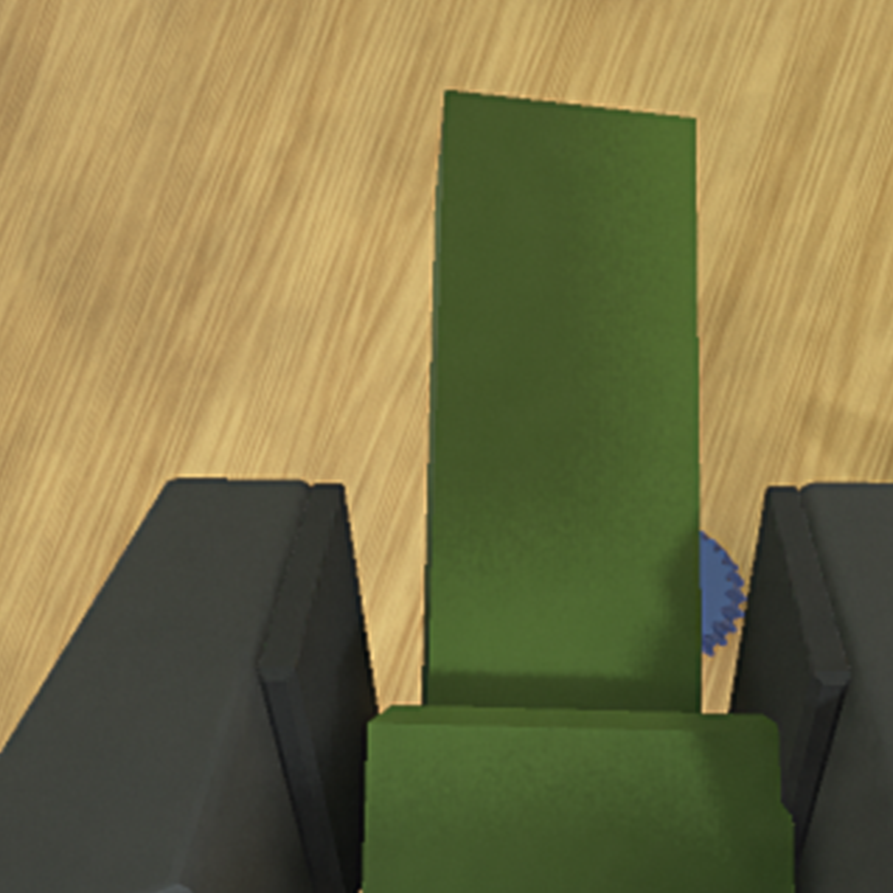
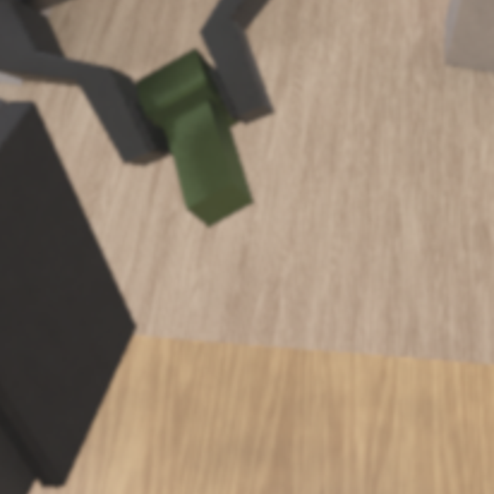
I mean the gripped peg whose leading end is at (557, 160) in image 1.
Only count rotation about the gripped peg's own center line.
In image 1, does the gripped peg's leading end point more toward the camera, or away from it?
Away

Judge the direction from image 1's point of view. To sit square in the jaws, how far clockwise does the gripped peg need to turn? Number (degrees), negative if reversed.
-9

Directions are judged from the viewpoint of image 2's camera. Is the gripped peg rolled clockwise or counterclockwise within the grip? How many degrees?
Counterclockwise, 9°
